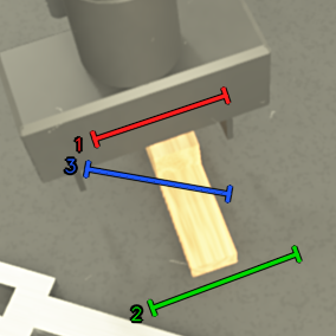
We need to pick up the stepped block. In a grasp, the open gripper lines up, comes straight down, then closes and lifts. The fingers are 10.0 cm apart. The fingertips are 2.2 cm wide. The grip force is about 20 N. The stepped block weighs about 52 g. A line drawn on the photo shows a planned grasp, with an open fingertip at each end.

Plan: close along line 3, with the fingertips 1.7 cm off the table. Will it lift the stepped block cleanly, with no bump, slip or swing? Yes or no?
No
